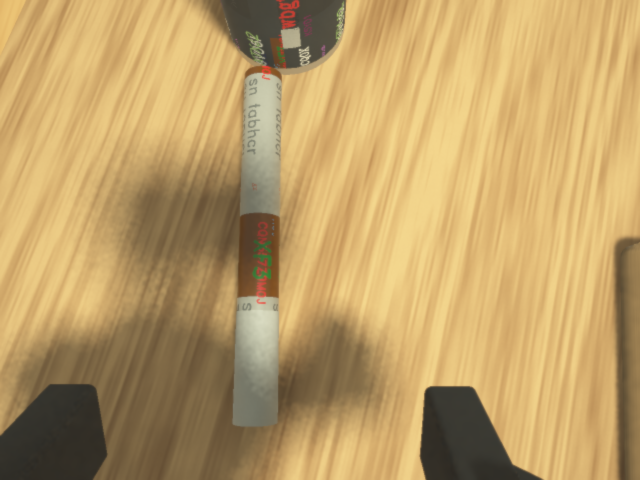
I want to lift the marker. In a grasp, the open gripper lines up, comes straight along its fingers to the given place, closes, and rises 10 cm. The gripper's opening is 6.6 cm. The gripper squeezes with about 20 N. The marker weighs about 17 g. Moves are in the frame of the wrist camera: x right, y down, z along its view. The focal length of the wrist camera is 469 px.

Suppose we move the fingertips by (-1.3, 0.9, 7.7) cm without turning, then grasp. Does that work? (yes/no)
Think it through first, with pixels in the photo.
Open fingertips: (163, 366) and (341, 367)
Their height above the table: 0.9 cm
Way in: clear.
The fingers overlap it by 1.3 cm from their tips.
Width at the pads: 1.5 cm
Once gripped, the pads press on it head-on.
Weight: about 17 g
Center of mass: (259, 236)
The pads can hold that.
Answer: yes

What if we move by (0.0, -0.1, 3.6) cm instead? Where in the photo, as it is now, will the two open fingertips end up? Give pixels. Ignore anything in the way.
(161, 368) and (394, 369)
